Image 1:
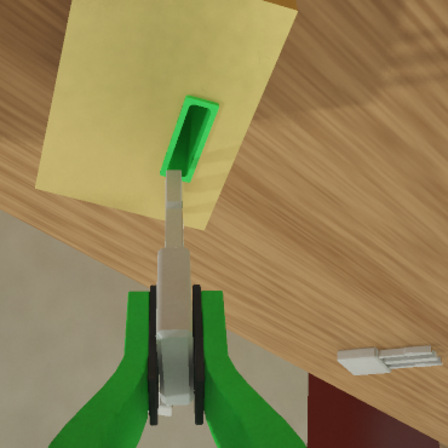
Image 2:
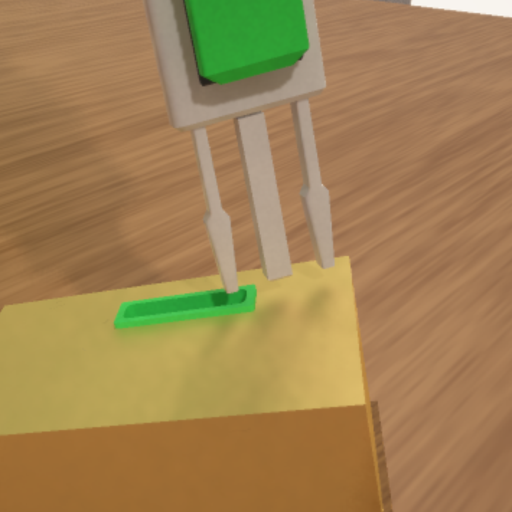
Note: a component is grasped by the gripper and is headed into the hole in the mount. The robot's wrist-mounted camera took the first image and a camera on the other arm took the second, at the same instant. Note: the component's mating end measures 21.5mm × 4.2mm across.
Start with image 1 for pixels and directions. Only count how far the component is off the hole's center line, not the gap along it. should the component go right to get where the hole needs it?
yes
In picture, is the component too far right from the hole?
No
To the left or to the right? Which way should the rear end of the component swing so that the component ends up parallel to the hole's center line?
left
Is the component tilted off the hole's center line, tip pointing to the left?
yes
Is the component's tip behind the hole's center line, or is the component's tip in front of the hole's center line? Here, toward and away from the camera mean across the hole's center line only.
behind
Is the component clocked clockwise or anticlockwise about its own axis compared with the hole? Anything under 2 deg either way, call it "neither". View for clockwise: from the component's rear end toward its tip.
anticlockwise
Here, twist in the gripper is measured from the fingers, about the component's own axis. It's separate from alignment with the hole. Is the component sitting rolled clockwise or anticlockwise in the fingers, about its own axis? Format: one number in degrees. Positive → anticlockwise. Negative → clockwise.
1
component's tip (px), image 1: [174, 197]
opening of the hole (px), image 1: [188, 142]
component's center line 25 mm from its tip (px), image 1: [175, 267]
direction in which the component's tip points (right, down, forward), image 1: [-0.01, -0.60, 0.80]
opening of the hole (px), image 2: [183, 303]
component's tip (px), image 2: [278, 276]
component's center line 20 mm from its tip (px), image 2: [258, 168]
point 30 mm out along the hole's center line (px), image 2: [146, 149]
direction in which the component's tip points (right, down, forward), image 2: [0.26, 0.90, 0.34]
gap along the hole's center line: 2.2 mm
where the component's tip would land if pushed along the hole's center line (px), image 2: [280, 287]
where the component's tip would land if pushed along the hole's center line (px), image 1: [175, 192]
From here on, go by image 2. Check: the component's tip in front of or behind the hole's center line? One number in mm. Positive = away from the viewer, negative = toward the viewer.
-1.5
